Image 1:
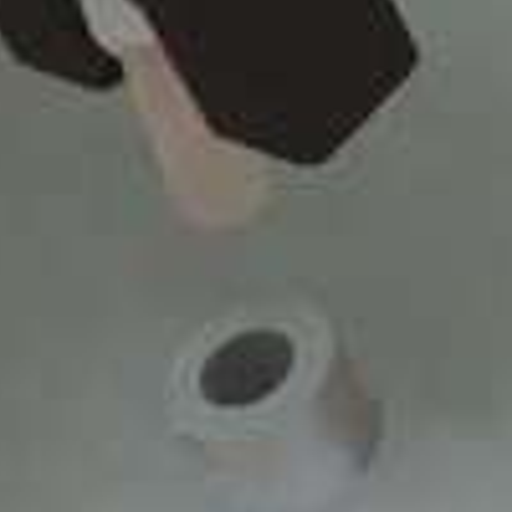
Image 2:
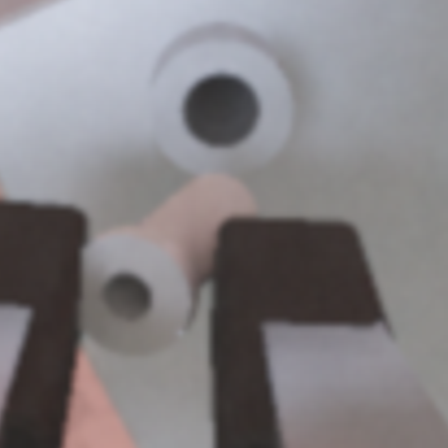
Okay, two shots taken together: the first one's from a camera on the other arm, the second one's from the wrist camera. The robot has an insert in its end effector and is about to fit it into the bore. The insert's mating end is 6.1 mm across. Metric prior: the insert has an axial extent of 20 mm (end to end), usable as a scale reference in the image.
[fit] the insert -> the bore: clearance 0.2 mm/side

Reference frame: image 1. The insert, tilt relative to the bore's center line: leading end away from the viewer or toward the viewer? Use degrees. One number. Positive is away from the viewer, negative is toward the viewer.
16
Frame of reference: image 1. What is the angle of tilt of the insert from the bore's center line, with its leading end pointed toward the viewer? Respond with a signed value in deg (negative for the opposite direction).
-16
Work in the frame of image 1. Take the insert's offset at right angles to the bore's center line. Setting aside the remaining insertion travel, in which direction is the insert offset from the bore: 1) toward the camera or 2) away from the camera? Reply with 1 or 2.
2
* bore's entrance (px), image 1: (246, 368)
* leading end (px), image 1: (222, 186)
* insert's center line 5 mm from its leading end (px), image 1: (205, 139)
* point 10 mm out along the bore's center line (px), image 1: (180, 263)
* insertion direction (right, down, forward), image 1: [0.48, 0.68, 0.55]
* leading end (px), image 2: (217, 212)
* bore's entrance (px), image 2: (221, 110)
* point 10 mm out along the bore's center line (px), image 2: (224, 142)
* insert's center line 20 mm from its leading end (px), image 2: (129, 294)
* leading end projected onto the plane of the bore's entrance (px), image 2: (214, 168)
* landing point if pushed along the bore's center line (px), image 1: (299, 313)
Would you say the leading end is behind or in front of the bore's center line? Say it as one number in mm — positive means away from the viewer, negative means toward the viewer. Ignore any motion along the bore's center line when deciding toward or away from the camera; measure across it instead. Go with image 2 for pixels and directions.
5
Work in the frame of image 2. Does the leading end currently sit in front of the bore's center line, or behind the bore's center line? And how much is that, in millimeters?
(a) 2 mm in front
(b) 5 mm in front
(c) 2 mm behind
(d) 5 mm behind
d
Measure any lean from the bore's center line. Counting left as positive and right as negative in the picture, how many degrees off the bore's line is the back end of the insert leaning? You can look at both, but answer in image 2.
17°
